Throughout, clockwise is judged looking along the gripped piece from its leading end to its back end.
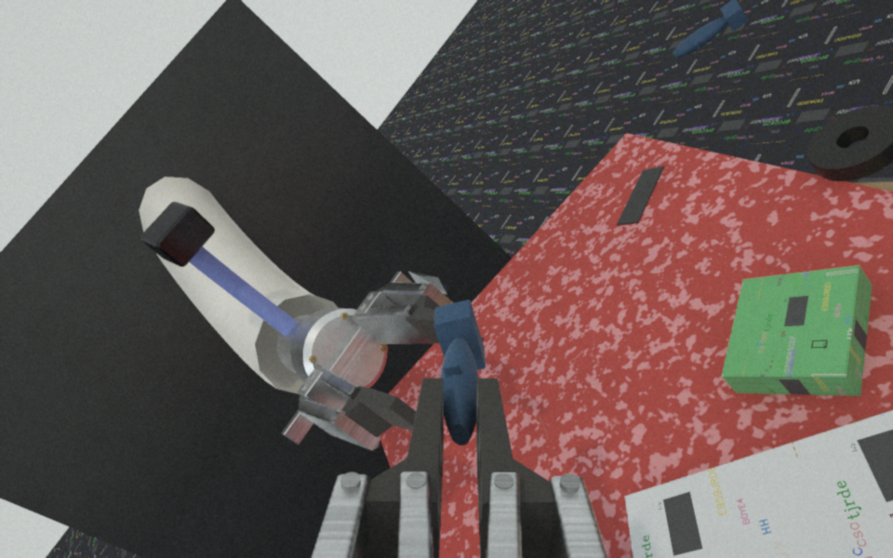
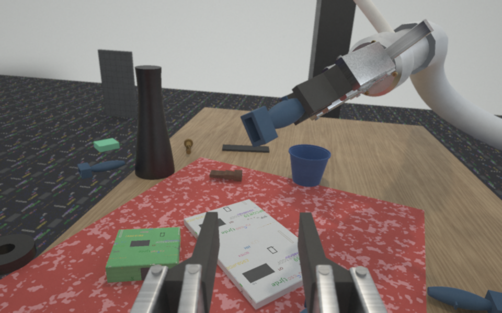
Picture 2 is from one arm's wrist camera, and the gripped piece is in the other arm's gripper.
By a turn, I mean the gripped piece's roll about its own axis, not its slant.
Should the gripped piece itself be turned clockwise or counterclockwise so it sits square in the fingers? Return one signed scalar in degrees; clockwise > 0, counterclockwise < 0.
-15
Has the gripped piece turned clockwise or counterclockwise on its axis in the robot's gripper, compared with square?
Clockwise
